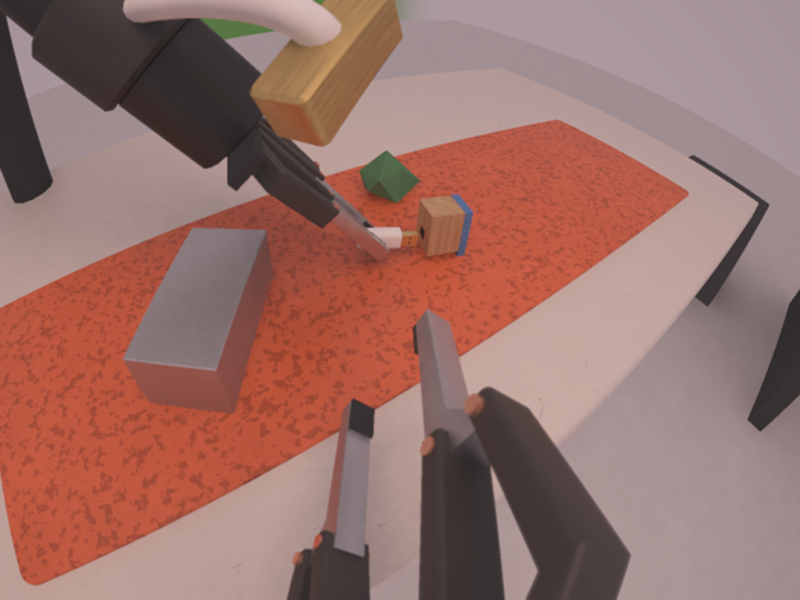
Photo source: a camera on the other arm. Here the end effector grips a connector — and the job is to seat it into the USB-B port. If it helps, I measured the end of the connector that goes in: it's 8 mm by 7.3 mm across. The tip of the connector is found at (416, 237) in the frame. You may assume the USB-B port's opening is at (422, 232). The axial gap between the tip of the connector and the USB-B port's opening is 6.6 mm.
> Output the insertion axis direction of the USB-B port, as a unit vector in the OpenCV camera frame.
[0.94, -0.18, 0.28]
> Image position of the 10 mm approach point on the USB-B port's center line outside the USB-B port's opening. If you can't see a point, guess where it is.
(409, 234)
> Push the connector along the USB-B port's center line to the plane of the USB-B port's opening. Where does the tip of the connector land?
(425, 236)
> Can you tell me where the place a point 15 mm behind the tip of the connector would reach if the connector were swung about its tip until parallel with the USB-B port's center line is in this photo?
(396, 240)
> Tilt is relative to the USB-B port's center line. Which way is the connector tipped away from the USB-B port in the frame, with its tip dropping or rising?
dropping
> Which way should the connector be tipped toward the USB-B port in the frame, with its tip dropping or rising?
rising
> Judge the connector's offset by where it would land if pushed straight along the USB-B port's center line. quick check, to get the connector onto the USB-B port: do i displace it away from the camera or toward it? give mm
away from the camera, 4.9 mm
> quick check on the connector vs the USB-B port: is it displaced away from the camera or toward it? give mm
toward the camera, 4.9 mm
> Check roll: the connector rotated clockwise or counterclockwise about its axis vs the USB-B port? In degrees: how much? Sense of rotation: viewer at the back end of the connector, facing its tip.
Hard to tell from this view: probably between 28 degrees clockwise and 13 degrees counterclockwise. I'd look again from closer, or from another side.
